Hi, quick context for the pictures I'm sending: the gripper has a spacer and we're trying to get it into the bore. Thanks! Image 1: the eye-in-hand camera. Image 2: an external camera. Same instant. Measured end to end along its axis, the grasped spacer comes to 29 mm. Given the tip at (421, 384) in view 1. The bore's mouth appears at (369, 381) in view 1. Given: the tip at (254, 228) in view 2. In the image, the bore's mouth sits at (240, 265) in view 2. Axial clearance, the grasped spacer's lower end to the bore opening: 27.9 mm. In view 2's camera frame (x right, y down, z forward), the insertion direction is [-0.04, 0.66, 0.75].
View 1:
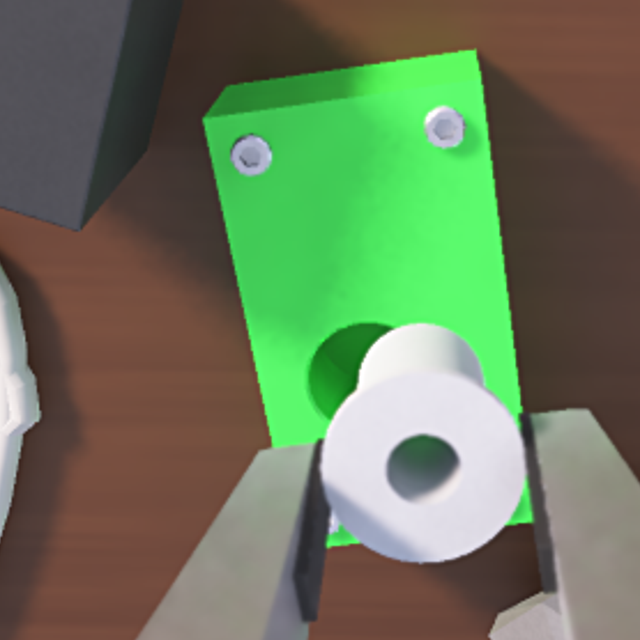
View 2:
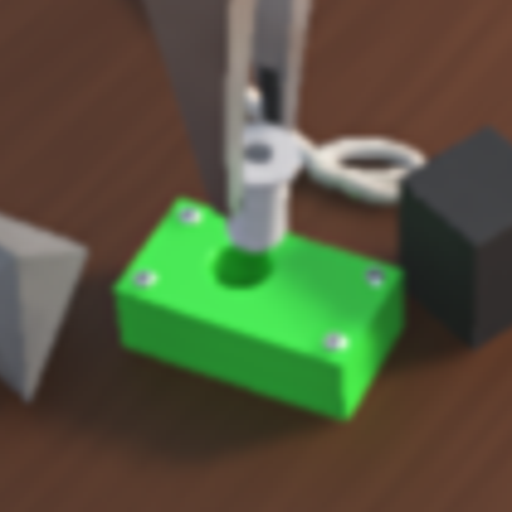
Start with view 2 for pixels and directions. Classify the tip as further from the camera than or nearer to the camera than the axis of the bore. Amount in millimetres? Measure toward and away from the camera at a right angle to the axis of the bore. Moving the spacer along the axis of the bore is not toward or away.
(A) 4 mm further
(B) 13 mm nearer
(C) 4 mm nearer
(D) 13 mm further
B
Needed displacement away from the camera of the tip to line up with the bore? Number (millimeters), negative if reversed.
13
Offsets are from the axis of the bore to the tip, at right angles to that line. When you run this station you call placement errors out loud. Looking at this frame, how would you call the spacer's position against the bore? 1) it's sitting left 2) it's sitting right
2
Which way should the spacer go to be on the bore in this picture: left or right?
left
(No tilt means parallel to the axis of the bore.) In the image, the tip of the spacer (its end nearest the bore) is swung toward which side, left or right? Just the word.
left
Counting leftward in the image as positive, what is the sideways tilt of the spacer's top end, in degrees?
-4°
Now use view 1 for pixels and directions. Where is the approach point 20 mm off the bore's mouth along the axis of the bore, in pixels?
(363, 441)
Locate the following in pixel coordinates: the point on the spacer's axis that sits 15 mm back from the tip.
(422, 423)
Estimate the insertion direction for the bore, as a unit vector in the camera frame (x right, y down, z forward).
[0.00, -0.43, 0.90]
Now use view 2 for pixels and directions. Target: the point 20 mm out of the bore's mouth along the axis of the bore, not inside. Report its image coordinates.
(236, 214)
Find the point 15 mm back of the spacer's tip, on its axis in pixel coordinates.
(256, 190)
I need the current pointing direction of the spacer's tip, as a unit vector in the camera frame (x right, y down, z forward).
[-0.13, 0.61, 0.78]
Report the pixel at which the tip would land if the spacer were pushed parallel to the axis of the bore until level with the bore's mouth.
(260, 299)
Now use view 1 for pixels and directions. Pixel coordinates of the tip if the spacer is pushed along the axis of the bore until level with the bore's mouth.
(422, 305)
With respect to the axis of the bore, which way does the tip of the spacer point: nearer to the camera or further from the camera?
further
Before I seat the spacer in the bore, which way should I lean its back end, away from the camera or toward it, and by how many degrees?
Away from the camera, by 6 degrees.
